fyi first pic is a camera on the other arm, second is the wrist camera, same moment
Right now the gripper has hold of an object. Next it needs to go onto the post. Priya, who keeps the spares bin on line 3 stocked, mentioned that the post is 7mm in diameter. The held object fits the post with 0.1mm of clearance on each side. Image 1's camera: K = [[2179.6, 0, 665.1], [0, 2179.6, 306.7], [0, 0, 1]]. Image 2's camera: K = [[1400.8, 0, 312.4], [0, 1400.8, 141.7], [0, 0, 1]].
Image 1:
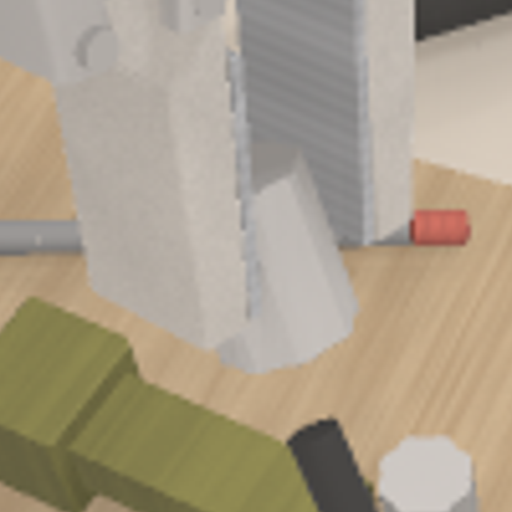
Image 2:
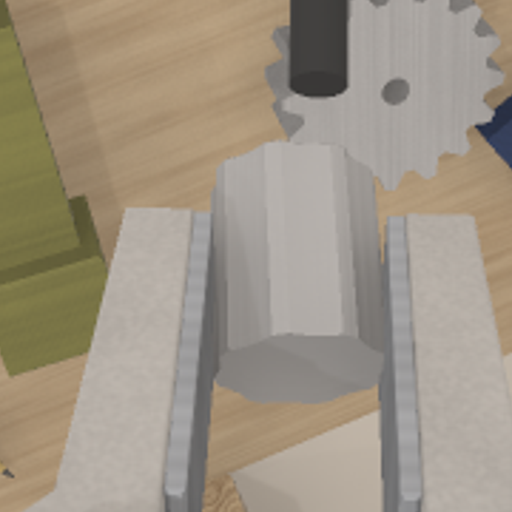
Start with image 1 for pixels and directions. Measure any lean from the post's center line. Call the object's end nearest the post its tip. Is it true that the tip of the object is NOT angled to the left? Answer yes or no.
no
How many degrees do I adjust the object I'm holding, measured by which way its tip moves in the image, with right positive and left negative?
2.2°
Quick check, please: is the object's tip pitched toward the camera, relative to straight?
No
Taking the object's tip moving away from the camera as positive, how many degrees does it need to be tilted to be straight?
-9.2°
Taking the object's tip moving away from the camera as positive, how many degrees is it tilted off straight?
9.2°
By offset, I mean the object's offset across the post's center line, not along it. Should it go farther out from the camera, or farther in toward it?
Farther in toward the camera, 1.7 mm.
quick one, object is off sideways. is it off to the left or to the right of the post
to the right
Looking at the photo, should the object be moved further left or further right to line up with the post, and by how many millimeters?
Further left, 2.4 mm
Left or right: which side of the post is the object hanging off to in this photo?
right
